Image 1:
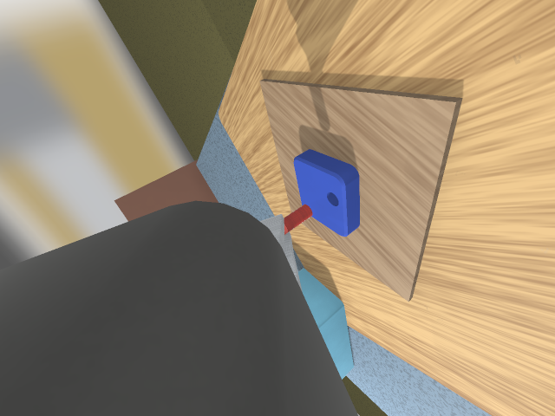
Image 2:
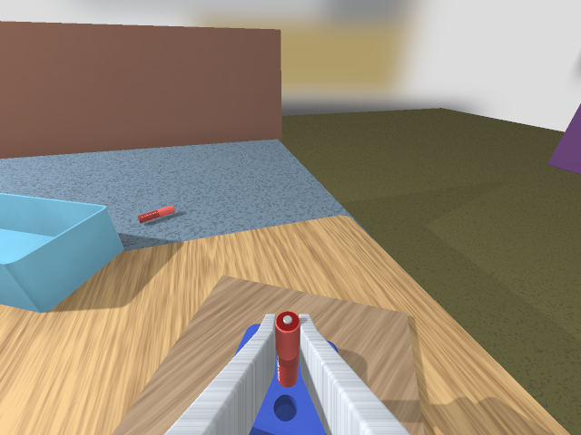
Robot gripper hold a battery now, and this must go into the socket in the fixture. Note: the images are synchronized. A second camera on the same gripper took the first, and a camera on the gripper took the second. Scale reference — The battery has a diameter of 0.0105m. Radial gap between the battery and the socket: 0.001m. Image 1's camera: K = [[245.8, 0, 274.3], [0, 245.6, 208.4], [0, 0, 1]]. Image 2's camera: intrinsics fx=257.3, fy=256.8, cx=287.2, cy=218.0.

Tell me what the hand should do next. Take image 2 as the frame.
Move the battery 1.2 mm to the left and 5.3 mm toward the viewer. Then slide it straight in.
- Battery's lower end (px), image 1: [308, 209]
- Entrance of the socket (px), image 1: [332, 199]
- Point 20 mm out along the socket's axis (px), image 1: [313, 212]
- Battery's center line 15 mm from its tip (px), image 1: [292, 220]
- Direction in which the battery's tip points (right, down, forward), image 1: [0.80, -0.51, 0.33]
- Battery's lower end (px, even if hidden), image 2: [287, 376]
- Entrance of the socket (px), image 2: [285, 407]
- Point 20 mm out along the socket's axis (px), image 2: [285, 388]
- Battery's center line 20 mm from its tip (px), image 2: [287, 354]
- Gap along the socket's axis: 20.1 mm
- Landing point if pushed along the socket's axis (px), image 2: [287, 396]
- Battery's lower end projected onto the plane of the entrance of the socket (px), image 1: [327, 196]
